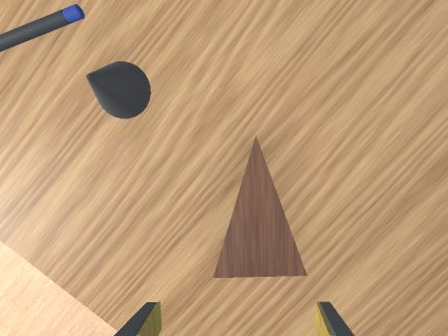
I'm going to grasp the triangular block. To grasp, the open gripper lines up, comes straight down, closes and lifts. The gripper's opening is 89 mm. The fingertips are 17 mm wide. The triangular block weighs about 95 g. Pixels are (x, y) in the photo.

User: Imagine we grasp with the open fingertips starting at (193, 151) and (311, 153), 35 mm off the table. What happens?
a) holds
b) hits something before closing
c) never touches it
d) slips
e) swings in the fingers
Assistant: a
